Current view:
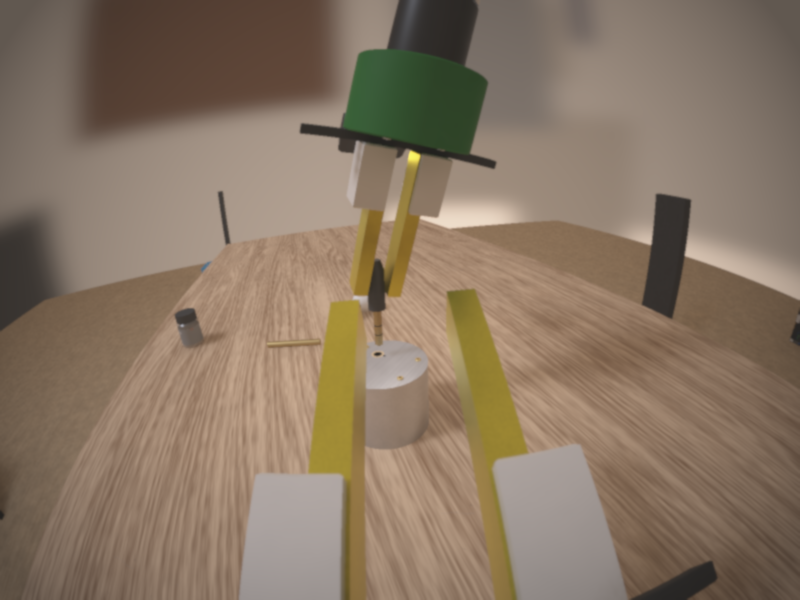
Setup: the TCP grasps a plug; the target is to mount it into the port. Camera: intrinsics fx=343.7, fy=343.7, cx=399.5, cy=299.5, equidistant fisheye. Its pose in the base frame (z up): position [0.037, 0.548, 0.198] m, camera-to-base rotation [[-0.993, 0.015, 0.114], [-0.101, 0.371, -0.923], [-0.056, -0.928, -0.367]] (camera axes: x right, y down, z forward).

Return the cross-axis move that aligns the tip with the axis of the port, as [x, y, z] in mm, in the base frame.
[2.6, -3.6, 0.0]
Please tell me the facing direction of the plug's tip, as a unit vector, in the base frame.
[0.03, 0.02, -1.00]
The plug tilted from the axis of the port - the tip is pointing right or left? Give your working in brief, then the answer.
Tip at (379, 344)
50 mm back along its center line: (375, 282)
If it were straight, that would be at (373, 283)
The difference has a component of 2.1 px right
At about 1.4 px/mm, that's 2.1 / 1.4 = 1.5 mm
Its top leans asin(1.5 / 50) = 2° that way, so its tip points left
Answer: Left
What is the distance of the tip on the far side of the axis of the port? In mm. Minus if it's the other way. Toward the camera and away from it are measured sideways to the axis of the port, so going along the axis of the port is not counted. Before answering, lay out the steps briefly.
Tip at (379, 344), port at (377, 354)
Gap along the axis ≈ 10.7 mm
Pushed straight in, it lands at (380, 356)
Its miss has a component of 2.6 px toward the camera
Scale that way ≈ 0.64 px/mm
Offset = 2.6 / 0.64 = 4.1 mm
Answer: -4.1
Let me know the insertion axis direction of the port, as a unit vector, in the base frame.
[0.00, 0.00, -1.00]
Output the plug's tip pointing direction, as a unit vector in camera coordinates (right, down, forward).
[0.03, 0.94, 0.35]
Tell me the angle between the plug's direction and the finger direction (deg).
16 deg
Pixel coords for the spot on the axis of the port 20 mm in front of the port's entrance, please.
(375, 331)
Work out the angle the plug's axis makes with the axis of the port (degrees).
2 deg
